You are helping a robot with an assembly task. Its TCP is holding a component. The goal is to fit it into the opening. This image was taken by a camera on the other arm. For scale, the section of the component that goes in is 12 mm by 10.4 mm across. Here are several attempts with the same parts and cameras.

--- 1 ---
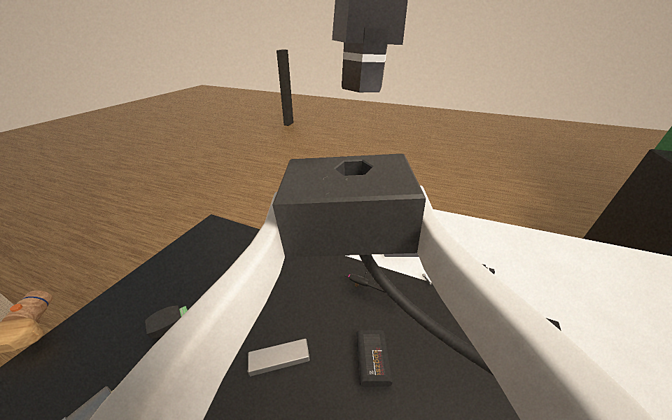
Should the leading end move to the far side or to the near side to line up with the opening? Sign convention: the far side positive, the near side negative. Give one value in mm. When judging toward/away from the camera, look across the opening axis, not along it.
+1.0
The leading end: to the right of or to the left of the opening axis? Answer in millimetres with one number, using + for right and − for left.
+2.8
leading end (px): (361, 88)

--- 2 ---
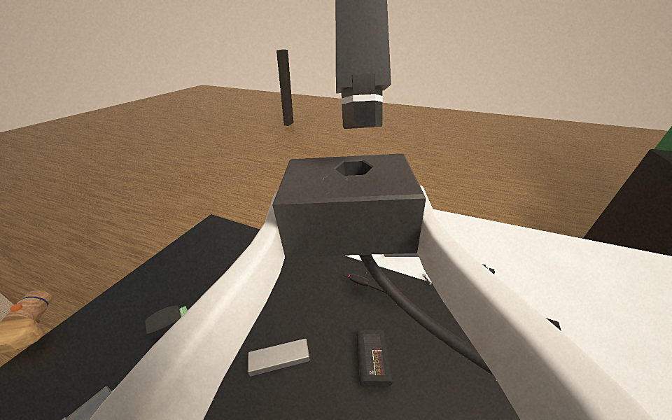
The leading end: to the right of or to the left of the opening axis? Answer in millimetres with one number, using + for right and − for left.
+3.0
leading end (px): (362, 127)

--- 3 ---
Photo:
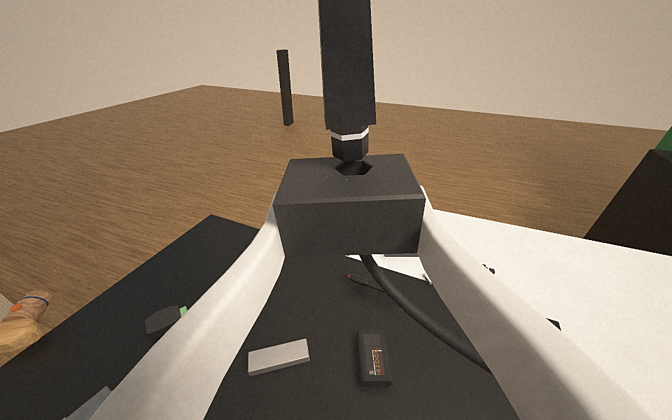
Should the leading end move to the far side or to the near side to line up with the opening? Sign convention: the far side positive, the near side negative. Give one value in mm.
-2.9
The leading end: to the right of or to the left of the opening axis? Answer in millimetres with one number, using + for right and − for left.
-0.9
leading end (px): (350, 154)

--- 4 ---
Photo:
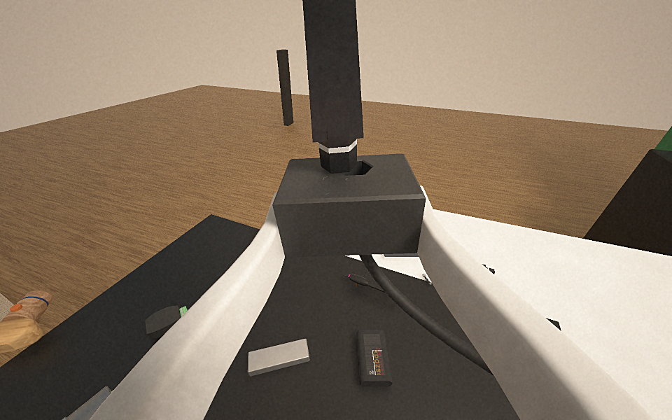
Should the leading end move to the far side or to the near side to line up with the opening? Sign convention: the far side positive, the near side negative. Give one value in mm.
+0.1
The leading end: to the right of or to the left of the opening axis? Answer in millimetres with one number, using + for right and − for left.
-4.8
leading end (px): (339, 165)

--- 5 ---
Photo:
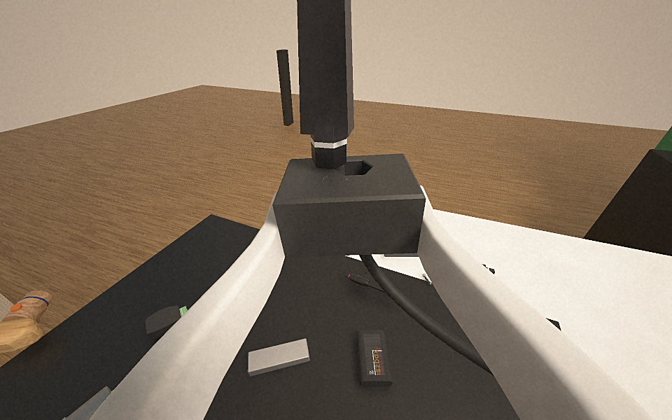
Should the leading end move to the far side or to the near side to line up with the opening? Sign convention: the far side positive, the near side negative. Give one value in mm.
-2.6
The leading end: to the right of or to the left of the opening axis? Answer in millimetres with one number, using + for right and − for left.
-8.2
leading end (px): (328, 162)

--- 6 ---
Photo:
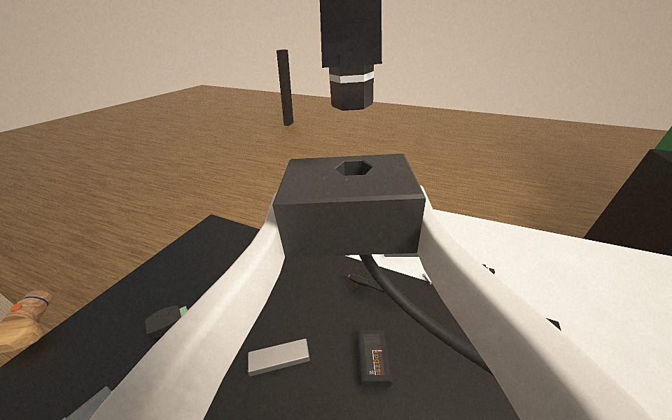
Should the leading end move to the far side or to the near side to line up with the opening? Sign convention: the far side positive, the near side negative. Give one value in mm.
0.0
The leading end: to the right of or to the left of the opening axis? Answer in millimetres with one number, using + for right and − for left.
0.0
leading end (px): (352, 105)

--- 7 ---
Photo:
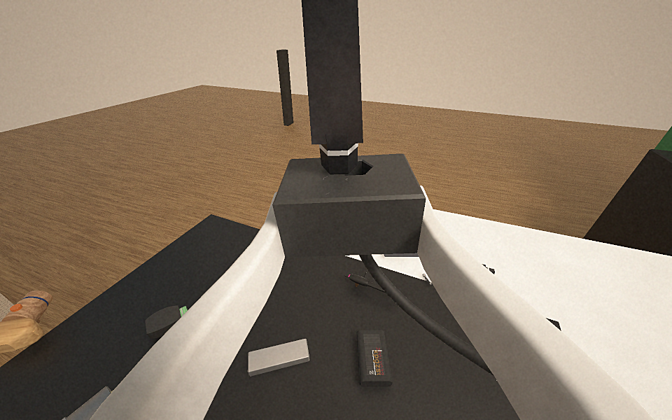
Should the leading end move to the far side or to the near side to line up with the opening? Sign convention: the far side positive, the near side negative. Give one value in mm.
+0.1
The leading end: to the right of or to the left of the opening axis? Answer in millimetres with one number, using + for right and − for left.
-4.7
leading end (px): (339, 165)

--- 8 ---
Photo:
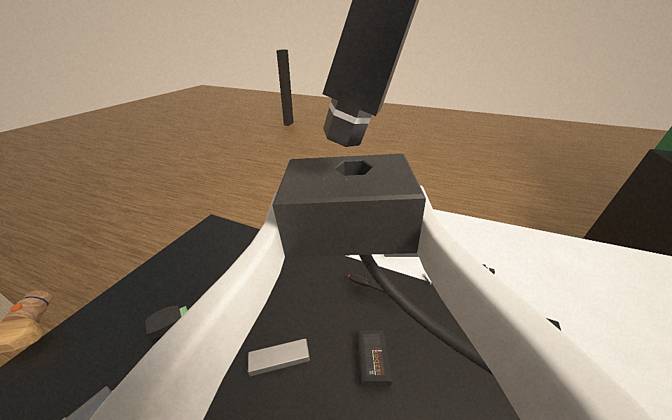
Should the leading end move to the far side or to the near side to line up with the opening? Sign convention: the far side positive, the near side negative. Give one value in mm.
+3.9
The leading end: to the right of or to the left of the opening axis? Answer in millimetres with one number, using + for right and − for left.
-3.6
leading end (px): (341, 137)
